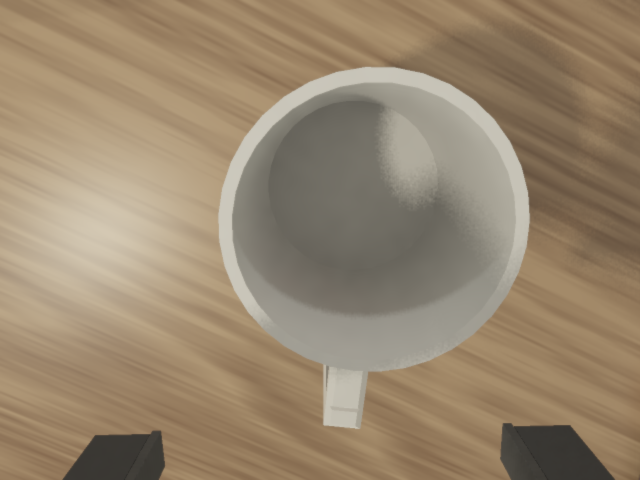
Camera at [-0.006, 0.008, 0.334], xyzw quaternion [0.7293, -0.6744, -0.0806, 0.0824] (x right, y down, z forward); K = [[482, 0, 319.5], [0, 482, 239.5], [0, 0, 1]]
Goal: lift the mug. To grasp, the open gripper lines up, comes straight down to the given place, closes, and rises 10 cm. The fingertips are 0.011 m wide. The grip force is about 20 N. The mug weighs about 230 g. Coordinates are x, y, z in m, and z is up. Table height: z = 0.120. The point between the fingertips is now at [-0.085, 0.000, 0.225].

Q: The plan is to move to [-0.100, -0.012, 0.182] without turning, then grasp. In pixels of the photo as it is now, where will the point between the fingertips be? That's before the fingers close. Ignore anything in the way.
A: [359, 403]

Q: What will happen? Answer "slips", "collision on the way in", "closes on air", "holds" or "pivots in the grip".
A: holds
